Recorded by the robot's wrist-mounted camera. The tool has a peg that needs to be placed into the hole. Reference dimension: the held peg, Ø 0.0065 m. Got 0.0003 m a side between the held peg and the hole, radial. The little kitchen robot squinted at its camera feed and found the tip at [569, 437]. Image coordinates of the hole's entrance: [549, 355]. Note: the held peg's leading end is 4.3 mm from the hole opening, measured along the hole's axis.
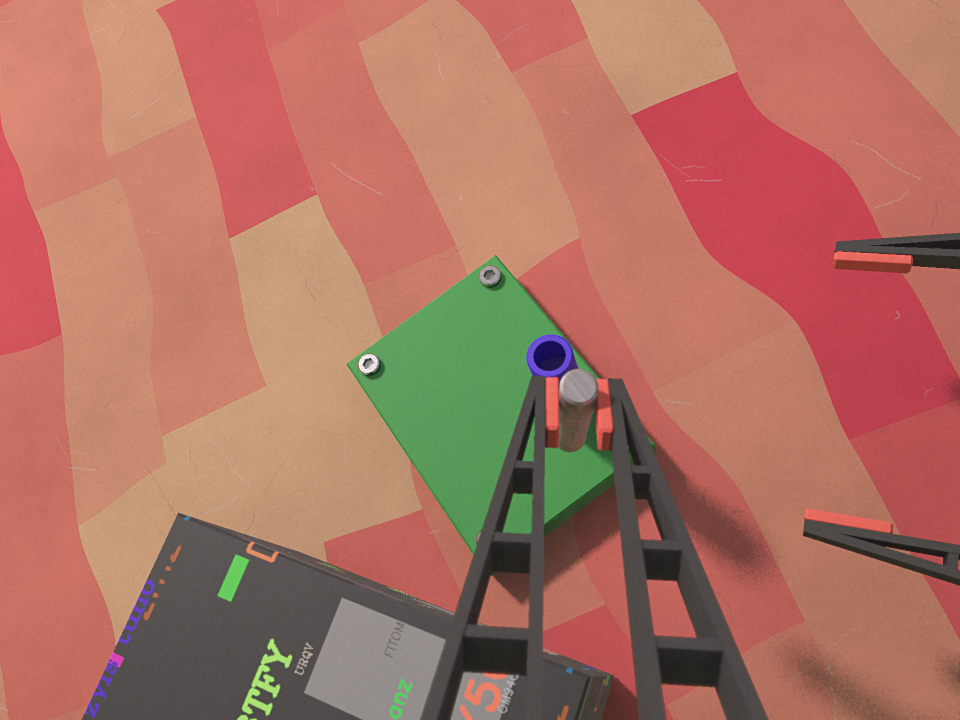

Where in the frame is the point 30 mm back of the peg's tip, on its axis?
[578, 389]
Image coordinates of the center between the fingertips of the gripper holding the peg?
[576, 387]
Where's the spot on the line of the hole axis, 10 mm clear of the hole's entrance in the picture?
[542, 338]
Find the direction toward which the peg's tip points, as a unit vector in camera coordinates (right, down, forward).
[0.05, 0.36, 0.93]
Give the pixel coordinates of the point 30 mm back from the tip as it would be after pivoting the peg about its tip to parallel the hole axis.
[548, 390]
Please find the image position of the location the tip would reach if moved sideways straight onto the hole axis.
[546, 348]
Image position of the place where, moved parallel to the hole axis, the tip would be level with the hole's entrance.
[571, 442]
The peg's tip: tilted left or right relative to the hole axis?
left
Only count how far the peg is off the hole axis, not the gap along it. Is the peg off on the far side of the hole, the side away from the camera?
No
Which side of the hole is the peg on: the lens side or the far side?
the lens side
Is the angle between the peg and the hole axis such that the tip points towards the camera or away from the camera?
away
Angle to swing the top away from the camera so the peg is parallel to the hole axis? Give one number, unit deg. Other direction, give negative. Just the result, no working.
3
